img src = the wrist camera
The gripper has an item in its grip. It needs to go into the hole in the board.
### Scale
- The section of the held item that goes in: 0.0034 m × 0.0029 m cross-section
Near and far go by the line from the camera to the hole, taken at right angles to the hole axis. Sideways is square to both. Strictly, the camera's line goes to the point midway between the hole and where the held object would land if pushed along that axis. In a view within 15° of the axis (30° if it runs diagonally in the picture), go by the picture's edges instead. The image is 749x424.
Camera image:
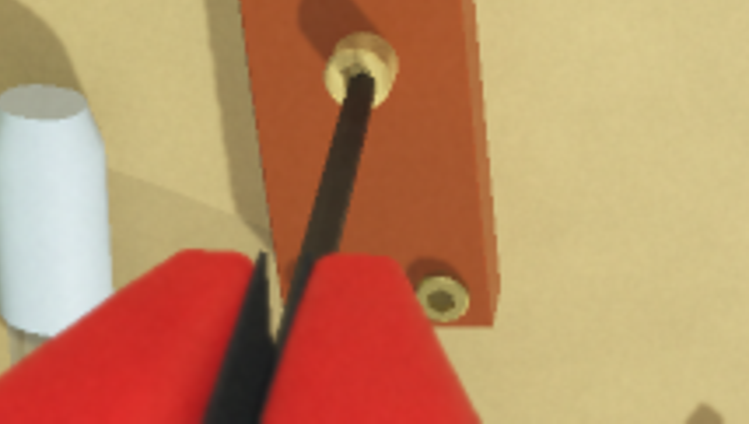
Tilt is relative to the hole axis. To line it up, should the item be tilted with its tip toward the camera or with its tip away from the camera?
Tilt it 6.6° with its tip toward the camera.
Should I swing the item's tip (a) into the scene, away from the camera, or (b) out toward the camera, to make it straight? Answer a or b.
b
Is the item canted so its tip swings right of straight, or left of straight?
Left
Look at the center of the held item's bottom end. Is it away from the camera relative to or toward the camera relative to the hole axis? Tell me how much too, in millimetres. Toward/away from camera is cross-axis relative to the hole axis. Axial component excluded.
0.0 mm
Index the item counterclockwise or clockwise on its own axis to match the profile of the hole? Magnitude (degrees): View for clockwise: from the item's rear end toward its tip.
Unclear from this view: probably between 8.0° clockwise and 24.0° counterclockwise. A closer look or another angle would help.
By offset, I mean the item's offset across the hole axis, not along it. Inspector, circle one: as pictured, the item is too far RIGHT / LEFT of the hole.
Right
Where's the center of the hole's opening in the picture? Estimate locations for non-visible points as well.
(356, 80)
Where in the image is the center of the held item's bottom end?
(362, 85)
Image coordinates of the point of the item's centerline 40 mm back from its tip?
(322, 240)
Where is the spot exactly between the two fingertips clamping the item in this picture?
(292, 347)
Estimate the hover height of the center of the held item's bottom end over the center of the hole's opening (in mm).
0.3 mm
